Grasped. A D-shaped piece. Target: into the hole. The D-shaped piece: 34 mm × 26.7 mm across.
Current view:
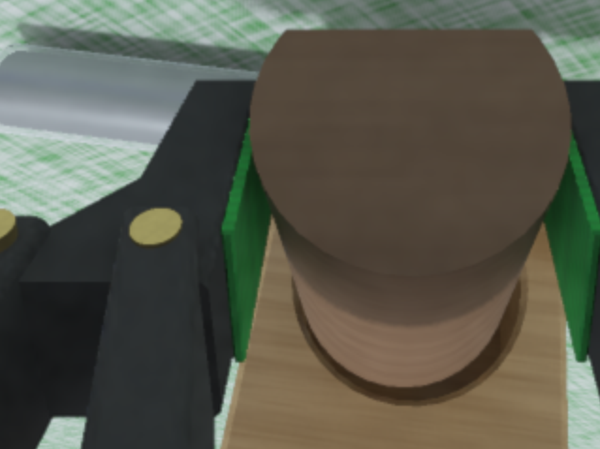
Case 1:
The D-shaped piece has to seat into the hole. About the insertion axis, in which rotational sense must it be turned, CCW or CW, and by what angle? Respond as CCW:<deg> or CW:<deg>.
CW:7

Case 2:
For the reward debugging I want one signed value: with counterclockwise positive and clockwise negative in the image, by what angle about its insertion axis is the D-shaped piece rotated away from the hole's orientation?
7°

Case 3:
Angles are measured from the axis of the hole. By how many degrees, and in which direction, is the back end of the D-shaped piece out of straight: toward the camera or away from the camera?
5°, toward the camera

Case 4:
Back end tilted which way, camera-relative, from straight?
Toward the camera.

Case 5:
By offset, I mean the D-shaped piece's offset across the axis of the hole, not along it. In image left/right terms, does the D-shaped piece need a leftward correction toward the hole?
No
